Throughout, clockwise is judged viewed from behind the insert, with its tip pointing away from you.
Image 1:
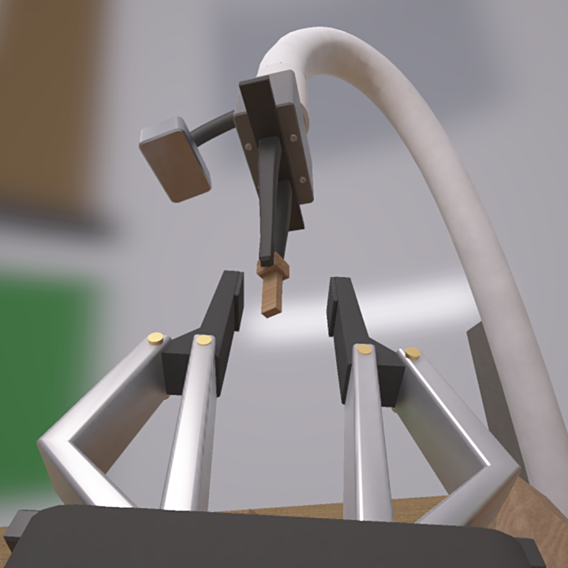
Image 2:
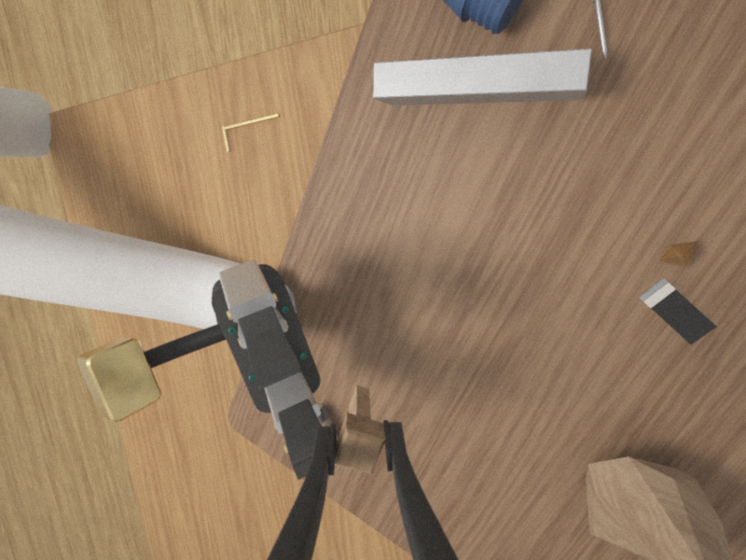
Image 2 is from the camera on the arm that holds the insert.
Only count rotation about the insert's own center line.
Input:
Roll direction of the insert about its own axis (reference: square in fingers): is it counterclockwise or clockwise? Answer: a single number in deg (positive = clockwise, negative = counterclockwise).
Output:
22

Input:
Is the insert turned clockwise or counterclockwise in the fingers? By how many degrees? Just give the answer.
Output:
Clockwise, 22°
